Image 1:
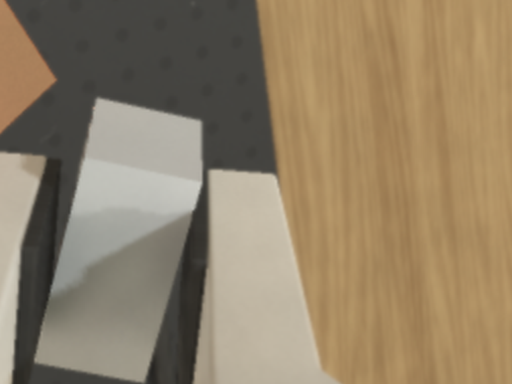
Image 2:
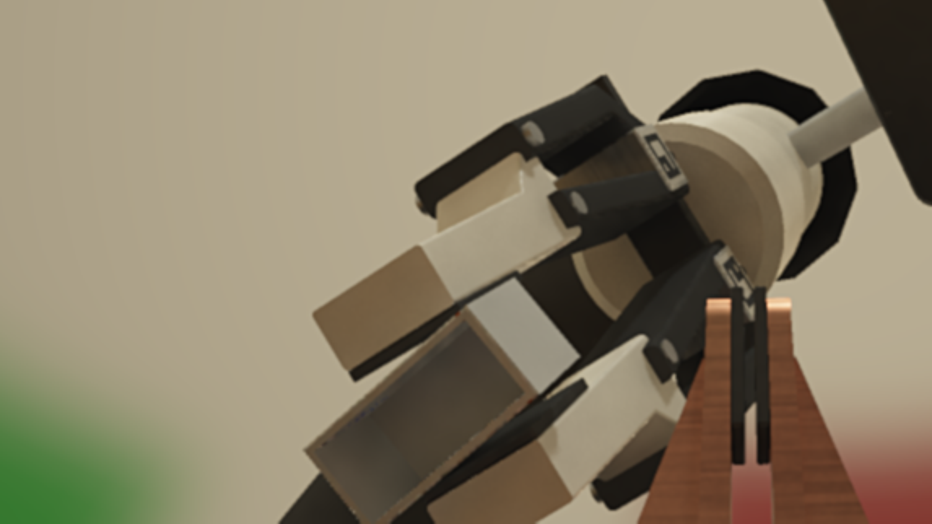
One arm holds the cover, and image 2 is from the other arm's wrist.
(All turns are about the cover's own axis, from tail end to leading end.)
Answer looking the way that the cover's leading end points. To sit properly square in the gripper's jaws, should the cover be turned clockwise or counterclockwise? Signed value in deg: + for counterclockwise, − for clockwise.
9

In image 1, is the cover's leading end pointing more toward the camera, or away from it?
away

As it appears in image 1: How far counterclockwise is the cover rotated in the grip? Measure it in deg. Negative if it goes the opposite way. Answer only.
-9

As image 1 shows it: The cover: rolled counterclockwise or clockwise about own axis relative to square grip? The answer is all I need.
clockwise
